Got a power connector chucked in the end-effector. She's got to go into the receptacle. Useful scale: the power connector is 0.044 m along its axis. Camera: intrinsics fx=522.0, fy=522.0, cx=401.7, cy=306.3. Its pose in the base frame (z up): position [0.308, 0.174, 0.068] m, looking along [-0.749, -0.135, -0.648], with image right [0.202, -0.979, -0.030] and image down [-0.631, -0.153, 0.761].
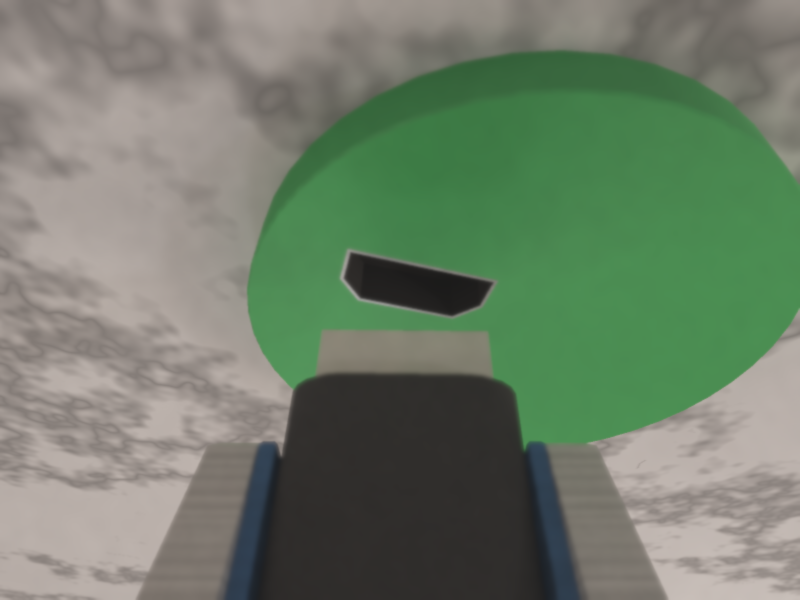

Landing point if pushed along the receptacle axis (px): (406, 286)
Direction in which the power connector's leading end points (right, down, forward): [0.01, -0.76, 0.64]
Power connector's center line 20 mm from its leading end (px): (402, 483)
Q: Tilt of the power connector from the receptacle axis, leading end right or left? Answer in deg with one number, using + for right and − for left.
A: -0.9
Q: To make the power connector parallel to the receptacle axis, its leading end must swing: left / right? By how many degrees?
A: 0.9° right
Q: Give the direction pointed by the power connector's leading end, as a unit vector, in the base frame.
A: [0.00, 0.02, -1.00]
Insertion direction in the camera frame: [0.03, -0.76, 0.65]
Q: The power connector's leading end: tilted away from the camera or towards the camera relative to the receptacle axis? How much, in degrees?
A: 0.3° towards
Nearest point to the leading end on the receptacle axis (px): (413, 351)
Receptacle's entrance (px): (415, 288)
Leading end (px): (404, 349)
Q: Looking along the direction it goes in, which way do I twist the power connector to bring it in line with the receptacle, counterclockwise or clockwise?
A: Twist it 15.0° clockwise.
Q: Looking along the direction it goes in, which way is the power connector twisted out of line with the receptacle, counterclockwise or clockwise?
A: It's twisted 15.0° counterclockwise out of line.
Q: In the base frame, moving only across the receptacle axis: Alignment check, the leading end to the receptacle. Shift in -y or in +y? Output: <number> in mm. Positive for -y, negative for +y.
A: +1.4
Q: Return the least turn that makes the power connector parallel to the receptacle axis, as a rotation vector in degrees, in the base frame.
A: [-1, 0, 0]
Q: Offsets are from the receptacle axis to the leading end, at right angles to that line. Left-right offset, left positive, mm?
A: 1.3 mm
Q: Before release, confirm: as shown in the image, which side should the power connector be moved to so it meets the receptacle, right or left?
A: Right
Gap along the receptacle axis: 12.7 mm
